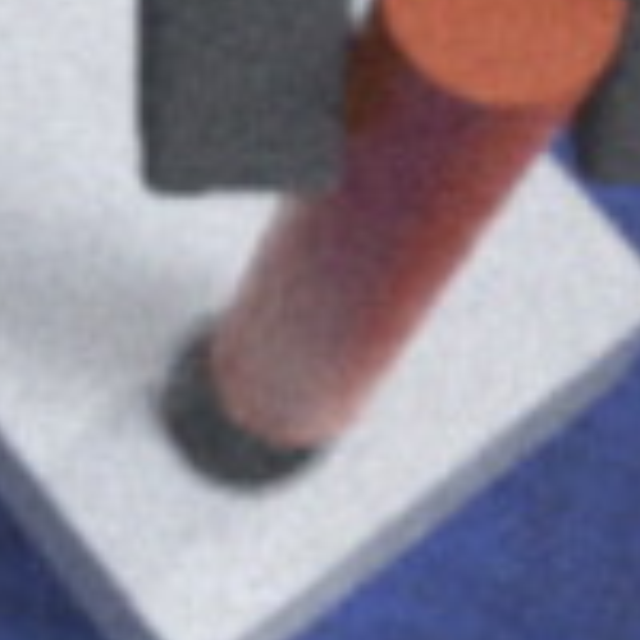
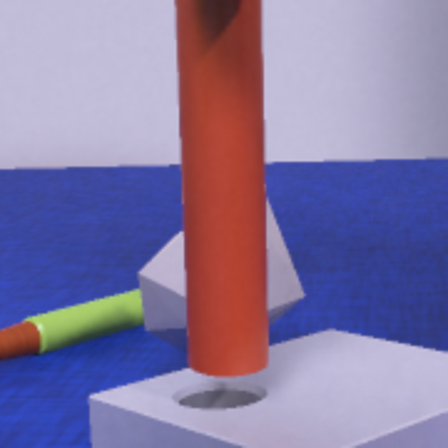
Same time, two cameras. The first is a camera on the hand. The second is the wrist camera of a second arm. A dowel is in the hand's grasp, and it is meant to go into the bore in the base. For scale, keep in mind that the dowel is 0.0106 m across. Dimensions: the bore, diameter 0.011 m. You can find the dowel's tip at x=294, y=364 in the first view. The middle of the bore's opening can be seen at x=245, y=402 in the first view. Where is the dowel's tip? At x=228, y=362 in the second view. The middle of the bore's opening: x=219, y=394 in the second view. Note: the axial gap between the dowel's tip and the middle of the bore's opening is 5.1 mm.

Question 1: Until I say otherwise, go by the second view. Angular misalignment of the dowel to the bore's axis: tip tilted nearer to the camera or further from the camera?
Further

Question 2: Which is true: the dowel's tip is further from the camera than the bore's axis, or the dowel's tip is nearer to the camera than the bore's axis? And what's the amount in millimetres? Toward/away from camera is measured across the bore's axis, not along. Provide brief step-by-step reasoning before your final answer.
The second view: tip at x=228, y=362, bore at x=219, y=394
The first view: tip at x=294, y=364, bore at x=245, y=402
Let g be the gap along the axis, d the offset away from the second view's camera, and s the offset to the right in the second view
s ≈ 1.4 mm
In the second view it looks 4.1 mm out along the axis: 0.96 g + 0.29 d = 4.1
In the first view it looks 2.5 mm across the axis (right is positive): -0.98 d - 0.18 s = 2.5
Solving: g = 5.1 mm, d = -2.8 mm
Answer: 2.8 mm nearer
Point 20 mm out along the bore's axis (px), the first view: x=263, y=318
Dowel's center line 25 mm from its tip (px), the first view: x=360, y=245
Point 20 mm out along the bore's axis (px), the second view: x=213, y=247
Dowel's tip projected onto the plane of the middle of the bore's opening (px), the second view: x=230, y=400
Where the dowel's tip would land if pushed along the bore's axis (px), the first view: x=288, y=384
